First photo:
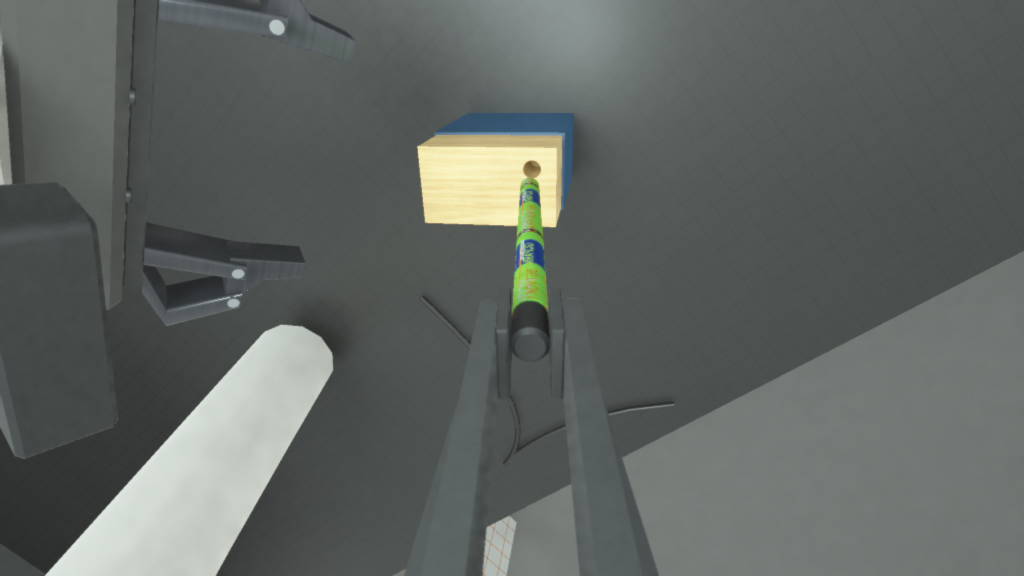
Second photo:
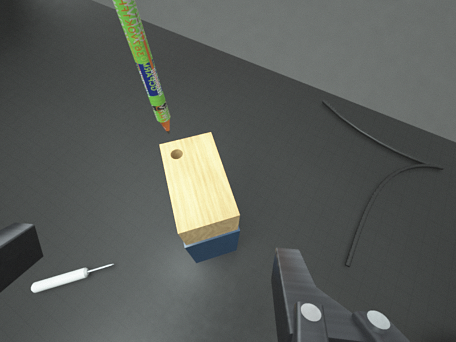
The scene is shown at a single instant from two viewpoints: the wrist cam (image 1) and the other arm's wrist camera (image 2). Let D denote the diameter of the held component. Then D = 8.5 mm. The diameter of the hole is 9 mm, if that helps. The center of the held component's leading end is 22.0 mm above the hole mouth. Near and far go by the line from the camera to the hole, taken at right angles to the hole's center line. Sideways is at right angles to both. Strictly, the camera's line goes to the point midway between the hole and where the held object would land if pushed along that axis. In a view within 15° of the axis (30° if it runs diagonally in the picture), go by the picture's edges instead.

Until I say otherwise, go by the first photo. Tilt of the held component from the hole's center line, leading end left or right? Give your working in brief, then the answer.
Leading end at (529,179)
50 mm back along its center line: (529,212)
If it were straight, that would be at (511,213)
The difference has a component of 15.5 px right
At about 2.68 px/mm, that's 15.5 / 2.68 = 5.8 mm
Its back end leans asin(5.8 / 50) = 7° that way, so its leading end points left
So: Left
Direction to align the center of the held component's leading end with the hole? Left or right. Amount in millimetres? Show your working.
Leading end at (529,179), hole at (531,169)
Gap along the axis ≈ 22.0 mm
Pushed straight in, it lands at (535,168)
Its miss has a component of 2.7 px right
Scale that way ≈ 2.02 px/mm
Offset = 2.7 / 2.02 = 1.3 mm
So: Left, 1.3 mm
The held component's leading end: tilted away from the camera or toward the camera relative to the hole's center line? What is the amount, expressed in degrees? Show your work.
Leading end at (529,179)
50 mm back along its center line: (529,212)
If it were straight, that would be at (511,213)
The difference has a component of 9.4 px toward the camera
At about 2.54 px/mm, that's 9.4 / 2.54 = 3.7 mm
Its back end leans asin(3.7 / 50) = 4° that way, so its leading end points away from the camera
So: Away, 4°
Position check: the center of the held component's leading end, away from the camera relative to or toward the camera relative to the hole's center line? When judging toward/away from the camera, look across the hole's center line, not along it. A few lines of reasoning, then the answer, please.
The first photo: leading end at (529,179), hole at (531,169)
The second photo: leading end at (168,133), hole at (176,153)
Let g be the gap along the axis, d the offset away from the first photo's camera, and s the offset to the right in the first photo
s ≈ 1.4 mm
In the first photo it looks 4.3 mm out along the axis: 0.26 g + 0.96 d - 0.01 s = 4.3
In the second photo it looks 14.3 mm out along the axis: 0.58 g - 0.44 d + 0.69 s = 14.3
Solving: g = 21.9 mm, d = -1.4 mm
So: Toward
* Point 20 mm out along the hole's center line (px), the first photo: (526,179)
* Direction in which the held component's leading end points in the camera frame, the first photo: [0.03, -0.43, 0.90]
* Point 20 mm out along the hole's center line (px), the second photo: (171,137)
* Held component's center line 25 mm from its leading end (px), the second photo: (158,102)
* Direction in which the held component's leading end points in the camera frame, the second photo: [0.05, 0.60, 0.80]
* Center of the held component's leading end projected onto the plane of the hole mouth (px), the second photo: (175,152)
